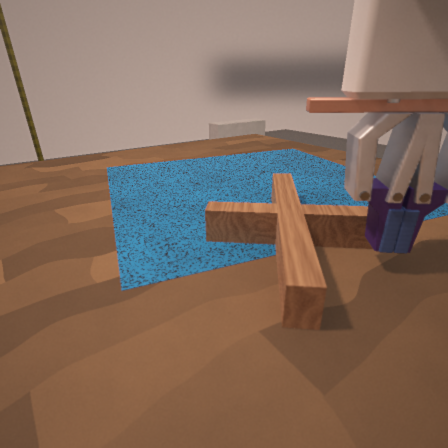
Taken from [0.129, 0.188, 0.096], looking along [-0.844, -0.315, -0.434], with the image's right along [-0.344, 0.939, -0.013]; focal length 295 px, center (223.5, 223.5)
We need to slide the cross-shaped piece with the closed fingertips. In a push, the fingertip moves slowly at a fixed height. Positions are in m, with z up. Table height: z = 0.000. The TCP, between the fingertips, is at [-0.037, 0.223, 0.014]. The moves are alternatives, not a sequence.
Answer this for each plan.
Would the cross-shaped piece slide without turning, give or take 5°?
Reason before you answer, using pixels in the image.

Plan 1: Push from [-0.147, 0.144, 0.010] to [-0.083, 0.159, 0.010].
Center of mass: [288, 224]
Path: [280, 180] to [285, 206]
Looking along the push, its line passes 0.001 m left of the center of mass.
That leaves almost no lever to turn it.
Answer: Yes

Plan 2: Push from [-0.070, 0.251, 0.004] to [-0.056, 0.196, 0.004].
Center of mass: [288, 224]
Path: [425, 239] to [334, 235]
The line of the push goes through the center of mass.
That leaves almost no lever to turn it.
Answer: Yes

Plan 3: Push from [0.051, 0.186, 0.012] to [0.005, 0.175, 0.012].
Center of mass: [288, 224]
Path: [300, 348] to [289, 270]
Looking along the push, its line passes 0.004 m left of the center of mass.
That leaves almost no lever to turn it.
Answer: Yes

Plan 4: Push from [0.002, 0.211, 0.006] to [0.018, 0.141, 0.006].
Center of mass: [288, 224]
Path: [364, 291] to [215, 282]
Looking along the push, its line passes 0.060 m left of the center of mass.
Pushing on the left turns it clockwise.
Answer: No

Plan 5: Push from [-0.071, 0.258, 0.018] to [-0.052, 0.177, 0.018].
Center of mass: [288, 224]
Path: [445, 220] to [306, 215]
The line of the push goes through the center of mass.
That leaves almost no lever to turn it.
Answer: Yes
